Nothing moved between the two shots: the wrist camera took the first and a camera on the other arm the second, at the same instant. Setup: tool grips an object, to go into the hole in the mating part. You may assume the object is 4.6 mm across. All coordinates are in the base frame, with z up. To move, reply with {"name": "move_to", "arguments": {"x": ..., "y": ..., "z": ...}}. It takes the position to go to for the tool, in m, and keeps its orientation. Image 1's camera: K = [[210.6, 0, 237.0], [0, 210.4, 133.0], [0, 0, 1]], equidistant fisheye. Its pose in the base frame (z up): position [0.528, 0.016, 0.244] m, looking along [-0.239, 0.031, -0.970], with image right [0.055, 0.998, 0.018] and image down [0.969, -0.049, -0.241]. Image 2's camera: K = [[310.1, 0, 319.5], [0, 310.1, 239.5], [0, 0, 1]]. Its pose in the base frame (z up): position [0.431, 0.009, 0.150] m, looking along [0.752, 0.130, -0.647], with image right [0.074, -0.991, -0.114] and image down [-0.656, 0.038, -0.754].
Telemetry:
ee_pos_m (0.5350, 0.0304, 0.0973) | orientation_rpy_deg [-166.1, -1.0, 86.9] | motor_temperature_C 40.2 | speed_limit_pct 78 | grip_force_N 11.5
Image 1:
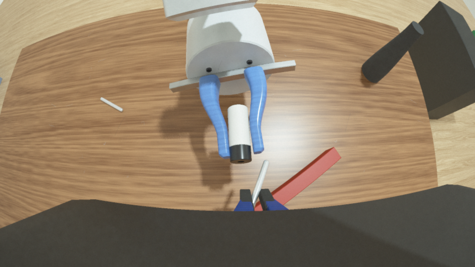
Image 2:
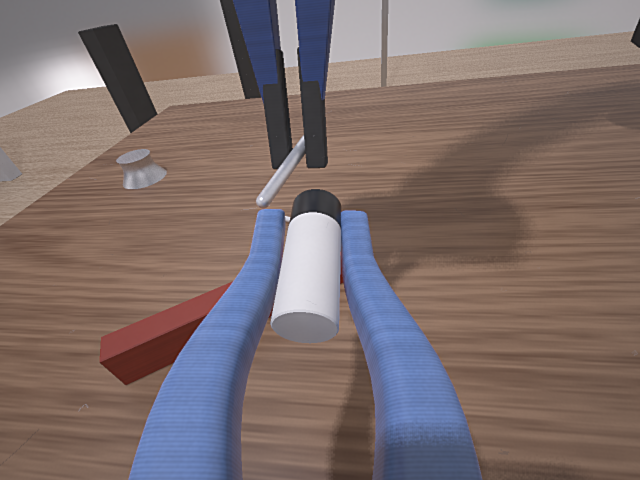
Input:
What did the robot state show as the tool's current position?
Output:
(0.5350, 0.0304, 0.0973)
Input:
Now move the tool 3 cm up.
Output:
{"name": "move_to", "arguments": {"x": 0.5350, "y": 0.0304, "z": 0.1273}}
